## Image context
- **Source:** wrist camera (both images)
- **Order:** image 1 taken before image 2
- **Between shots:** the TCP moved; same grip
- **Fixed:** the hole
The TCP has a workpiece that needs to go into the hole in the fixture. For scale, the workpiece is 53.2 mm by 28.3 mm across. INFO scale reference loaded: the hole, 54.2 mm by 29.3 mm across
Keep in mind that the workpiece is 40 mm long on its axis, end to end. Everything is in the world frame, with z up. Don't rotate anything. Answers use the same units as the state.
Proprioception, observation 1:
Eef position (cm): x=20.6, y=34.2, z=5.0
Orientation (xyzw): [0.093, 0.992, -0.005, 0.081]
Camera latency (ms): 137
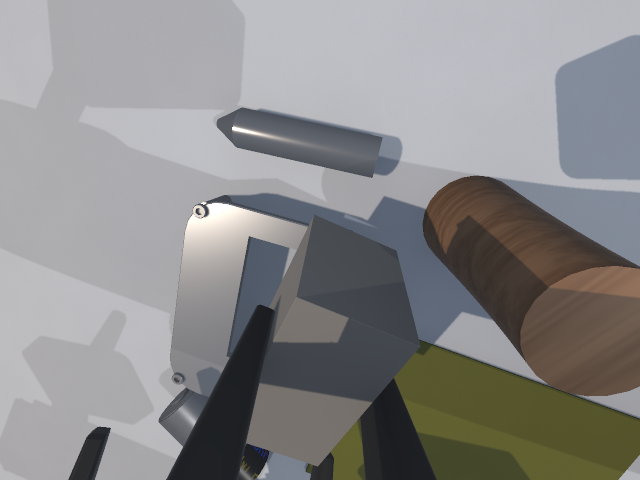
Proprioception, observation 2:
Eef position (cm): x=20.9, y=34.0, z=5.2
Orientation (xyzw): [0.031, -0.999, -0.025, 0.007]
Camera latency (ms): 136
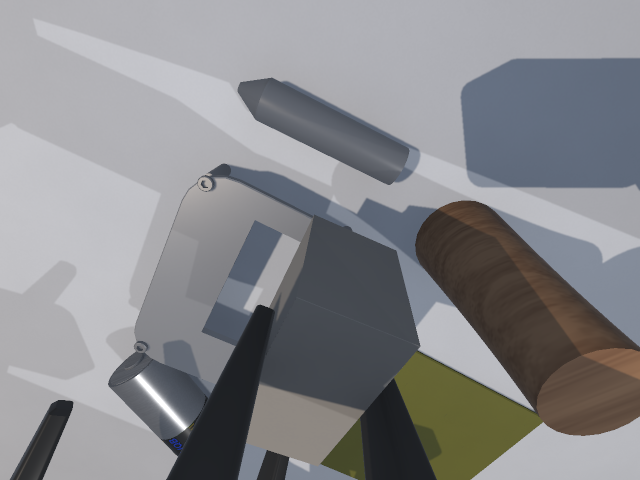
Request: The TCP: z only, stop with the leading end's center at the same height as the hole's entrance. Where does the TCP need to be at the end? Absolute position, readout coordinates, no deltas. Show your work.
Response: Now at x=20.9, y=34.0, z=5.2
Move by x=0.0, y=0.0, z=-1.0
x: 20.9 + 0.0 = 20.9
y: 34.0 + 0.0 = 34.0
z: 5.2 - 1.0 = 4.2
Answer: x=20.9, y=34.0, z=4.2
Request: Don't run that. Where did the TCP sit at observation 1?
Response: x=20.6, y=34.2, z=5.0
